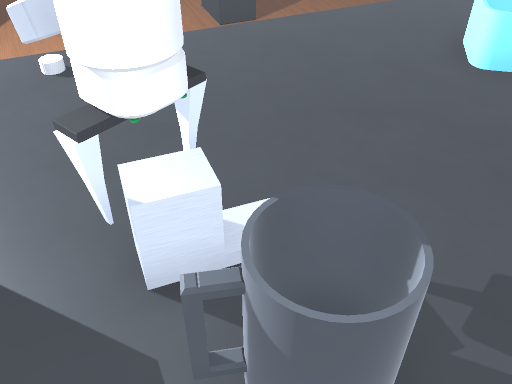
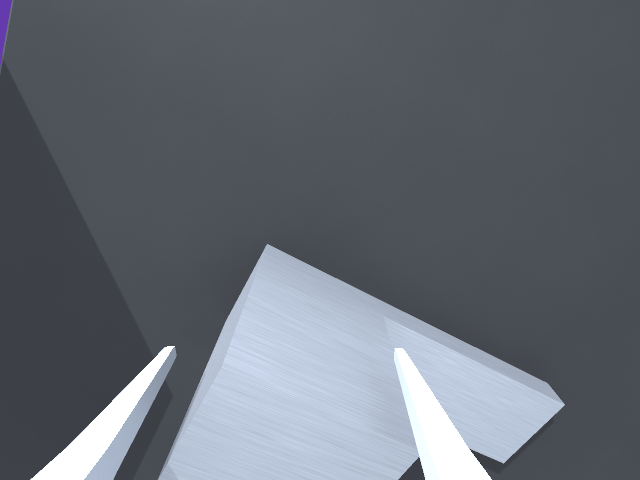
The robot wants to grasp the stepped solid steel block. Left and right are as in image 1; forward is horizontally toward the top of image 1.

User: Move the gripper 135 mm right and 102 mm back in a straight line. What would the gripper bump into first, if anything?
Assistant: The stepped solid steel block
